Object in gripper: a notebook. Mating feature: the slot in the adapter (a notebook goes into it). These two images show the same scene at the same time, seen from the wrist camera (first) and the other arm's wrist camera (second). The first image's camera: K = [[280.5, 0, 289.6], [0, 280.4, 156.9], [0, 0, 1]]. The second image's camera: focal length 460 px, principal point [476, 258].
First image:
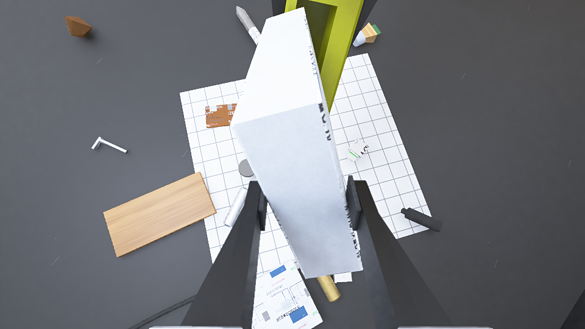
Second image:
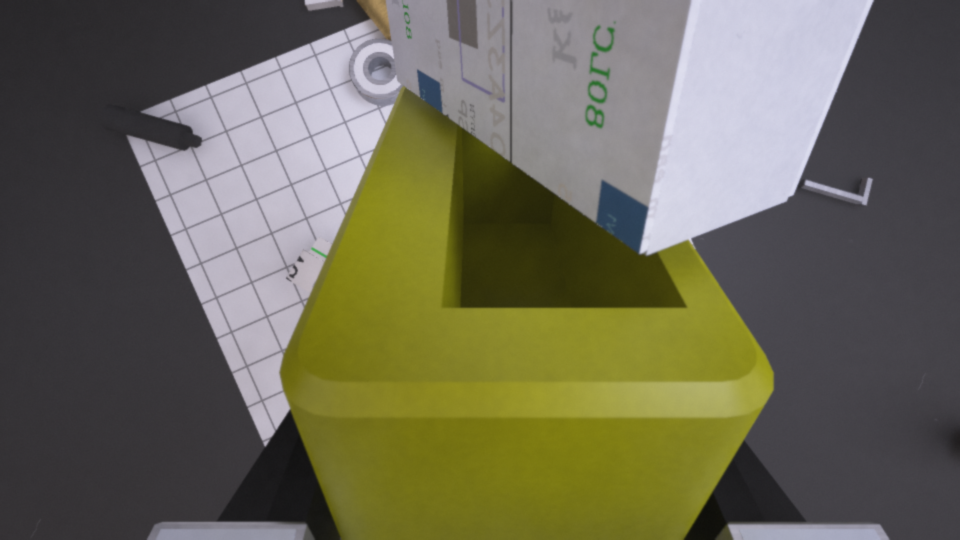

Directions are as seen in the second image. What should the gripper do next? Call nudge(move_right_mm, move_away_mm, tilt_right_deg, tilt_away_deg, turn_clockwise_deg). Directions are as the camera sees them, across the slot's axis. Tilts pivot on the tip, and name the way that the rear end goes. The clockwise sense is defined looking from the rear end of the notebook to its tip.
nudge(-0.7, -4.5, 3, 0, 27)
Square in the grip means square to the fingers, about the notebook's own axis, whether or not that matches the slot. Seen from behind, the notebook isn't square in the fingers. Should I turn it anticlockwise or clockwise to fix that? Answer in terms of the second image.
clockwise
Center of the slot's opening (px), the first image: [304, 64]
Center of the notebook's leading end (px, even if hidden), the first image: [301, 71]
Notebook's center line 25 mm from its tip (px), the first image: [302, 86]
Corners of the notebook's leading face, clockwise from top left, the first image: [267, 19], [303, 7], [328, 114], [299, 121]
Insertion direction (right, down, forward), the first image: [0.05, -0.60, 0.80]
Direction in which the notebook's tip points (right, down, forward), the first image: [0.01, -0.60, 0.80]
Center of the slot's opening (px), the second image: [529, 152]
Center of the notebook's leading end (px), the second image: [535, 123]
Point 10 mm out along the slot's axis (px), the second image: [533, 91]
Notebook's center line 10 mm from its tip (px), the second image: [537, 61]
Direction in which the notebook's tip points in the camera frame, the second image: [0.04, 0.80, 0.59]
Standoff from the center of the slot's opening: 3 mm
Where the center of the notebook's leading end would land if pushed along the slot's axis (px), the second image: [534, 142]
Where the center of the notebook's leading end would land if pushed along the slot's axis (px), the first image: [301, 70]
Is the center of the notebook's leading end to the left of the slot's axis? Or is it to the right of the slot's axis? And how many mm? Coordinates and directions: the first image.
2 mm left
